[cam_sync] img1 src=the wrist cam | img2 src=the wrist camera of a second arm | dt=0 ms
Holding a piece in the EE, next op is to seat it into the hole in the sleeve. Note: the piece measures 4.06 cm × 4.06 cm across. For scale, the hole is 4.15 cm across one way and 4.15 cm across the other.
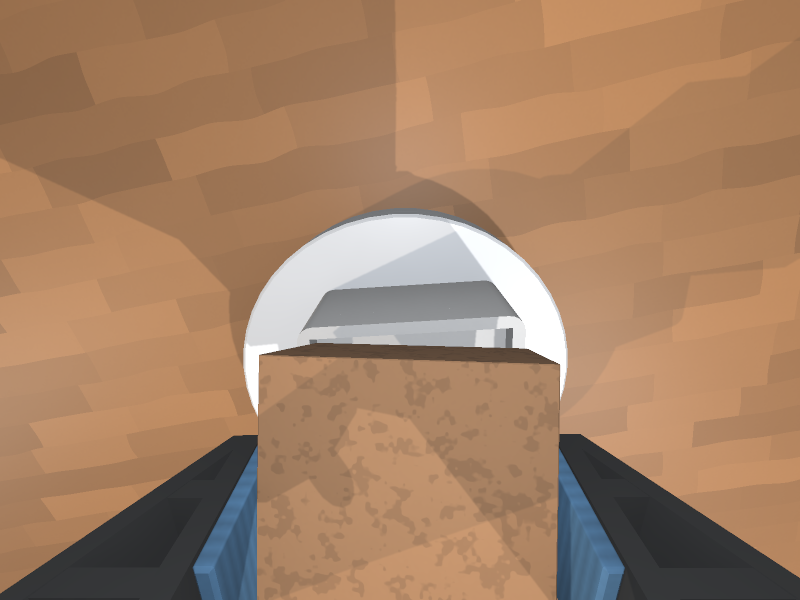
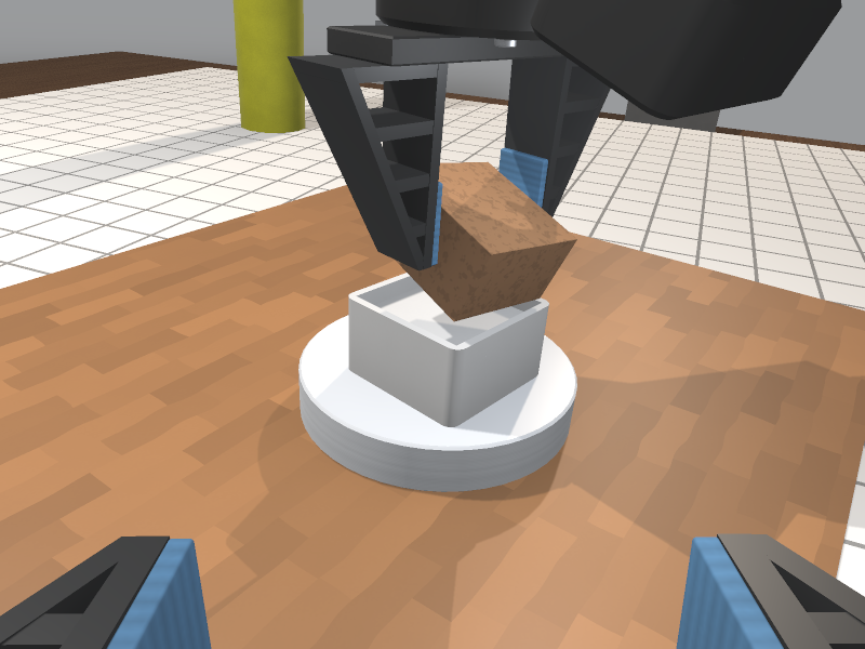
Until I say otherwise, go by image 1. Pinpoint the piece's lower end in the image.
(416, 450)
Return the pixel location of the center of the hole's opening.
(415, 419)
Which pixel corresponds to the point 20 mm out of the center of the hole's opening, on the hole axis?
(418, 489)
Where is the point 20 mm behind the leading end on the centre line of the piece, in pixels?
(402, 499)
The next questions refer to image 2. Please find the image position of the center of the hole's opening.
(449, 299)
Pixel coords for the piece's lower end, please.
(455, 266)
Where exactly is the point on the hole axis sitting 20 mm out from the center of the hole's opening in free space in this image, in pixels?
(454, 239)
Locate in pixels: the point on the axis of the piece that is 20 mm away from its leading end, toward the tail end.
(484, 212)
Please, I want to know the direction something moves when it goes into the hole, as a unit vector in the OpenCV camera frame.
[-0.06, 0.88, 0.47]
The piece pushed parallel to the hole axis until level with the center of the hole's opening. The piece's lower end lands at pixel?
(453, 300)
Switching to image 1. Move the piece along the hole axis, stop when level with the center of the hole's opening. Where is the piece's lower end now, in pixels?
(414, 414)
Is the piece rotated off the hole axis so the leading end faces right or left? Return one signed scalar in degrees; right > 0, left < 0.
6
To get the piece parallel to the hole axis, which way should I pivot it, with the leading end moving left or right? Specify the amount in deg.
left, 6°
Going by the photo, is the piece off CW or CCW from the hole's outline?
It's off 3° CW.
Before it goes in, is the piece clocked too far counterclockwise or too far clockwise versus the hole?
clockwise
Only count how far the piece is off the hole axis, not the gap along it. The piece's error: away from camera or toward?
Toward the camera.
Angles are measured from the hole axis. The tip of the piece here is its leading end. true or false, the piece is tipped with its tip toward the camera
false
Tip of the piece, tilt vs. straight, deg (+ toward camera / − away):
-21°
